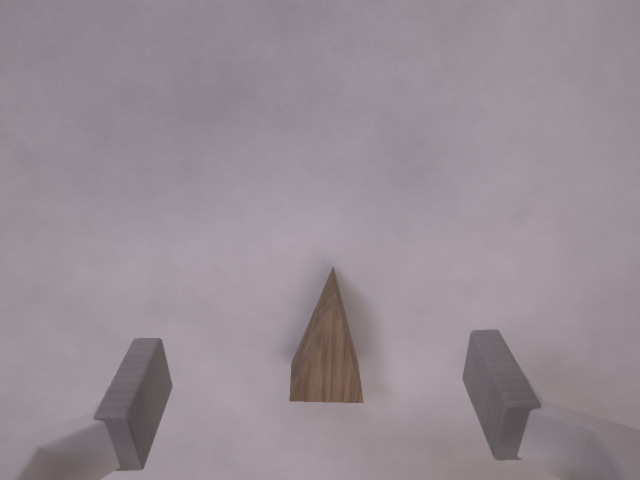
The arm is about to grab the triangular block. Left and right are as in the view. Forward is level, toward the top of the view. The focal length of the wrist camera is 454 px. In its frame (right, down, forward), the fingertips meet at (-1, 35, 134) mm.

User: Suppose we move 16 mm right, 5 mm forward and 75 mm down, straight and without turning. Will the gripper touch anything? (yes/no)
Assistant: yes

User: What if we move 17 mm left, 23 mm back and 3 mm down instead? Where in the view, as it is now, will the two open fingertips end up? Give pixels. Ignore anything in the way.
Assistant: (127, 411) and (399, 404)

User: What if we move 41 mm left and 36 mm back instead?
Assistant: (60, 446) and (327, 439)
